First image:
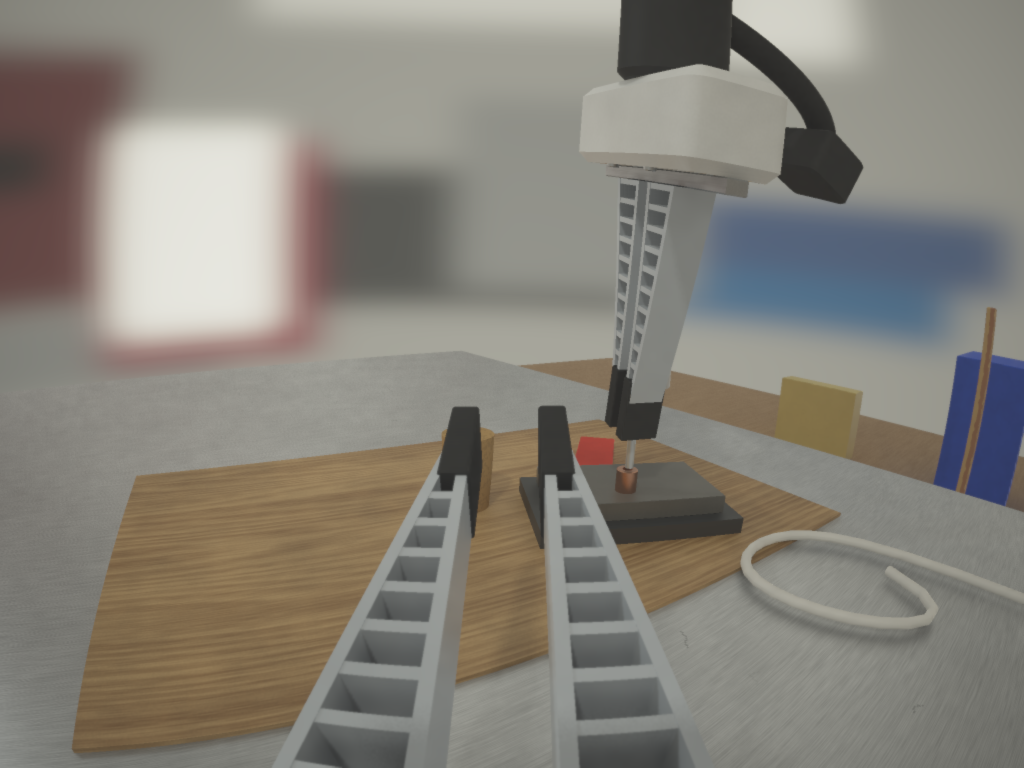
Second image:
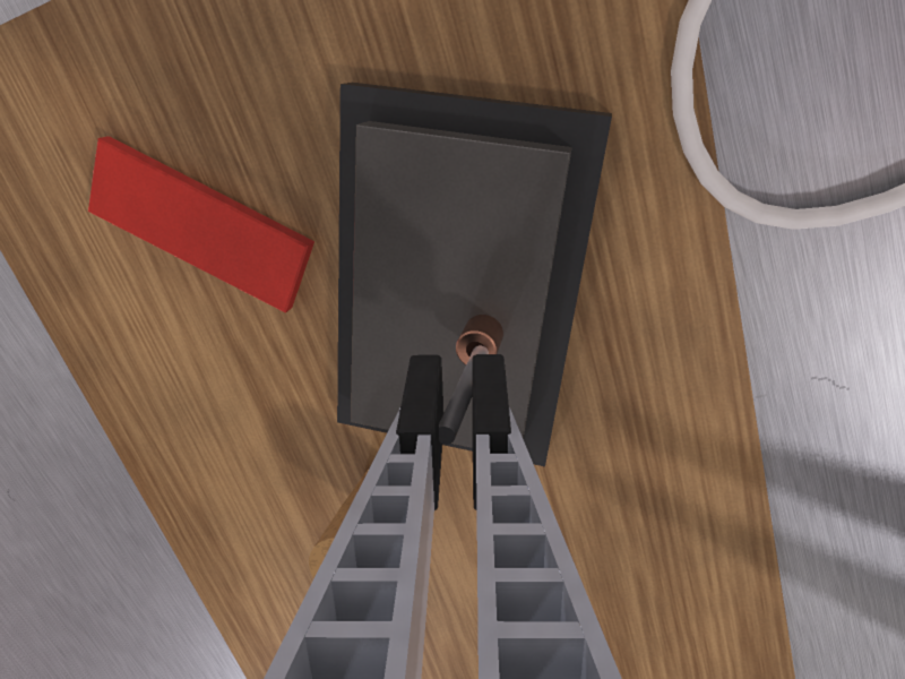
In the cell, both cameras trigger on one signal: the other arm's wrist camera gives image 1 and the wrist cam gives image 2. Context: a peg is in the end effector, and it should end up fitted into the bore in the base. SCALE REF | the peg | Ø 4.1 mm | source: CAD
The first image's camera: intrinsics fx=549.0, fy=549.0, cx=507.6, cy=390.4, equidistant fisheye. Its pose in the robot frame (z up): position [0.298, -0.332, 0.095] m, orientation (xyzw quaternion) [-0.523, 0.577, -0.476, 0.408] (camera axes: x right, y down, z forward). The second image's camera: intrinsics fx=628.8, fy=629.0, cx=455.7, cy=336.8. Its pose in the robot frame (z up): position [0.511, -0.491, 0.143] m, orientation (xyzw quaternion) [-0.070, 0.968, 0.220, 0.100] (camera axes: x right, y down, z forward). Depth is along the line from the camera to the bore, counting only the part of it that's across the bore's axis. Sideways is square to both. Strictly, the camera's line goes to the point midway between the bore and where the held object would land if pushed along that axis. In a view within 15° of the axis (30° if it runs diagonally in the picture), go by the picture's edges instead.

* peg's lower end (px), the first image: (629, 467)
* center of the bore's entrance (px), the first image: (627, 468)
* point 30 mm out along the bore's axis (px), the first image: (633, 407)
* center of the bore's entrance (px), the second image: (475, 350)
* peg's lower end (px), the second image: (480, 353)
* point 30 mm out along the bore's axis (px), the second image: (447, 413)
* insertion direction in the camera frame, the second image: [0.22, -0.41, 0.88]
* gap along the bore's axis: 1.3 mm
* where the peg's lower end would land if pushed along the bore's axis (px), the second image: (481, 350)
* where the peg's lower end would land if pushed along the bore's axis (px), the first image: (628, 469)

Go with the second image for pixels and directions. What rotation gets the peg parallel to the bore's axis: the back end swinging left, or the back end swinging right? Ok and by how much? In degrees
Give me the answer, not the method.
0°
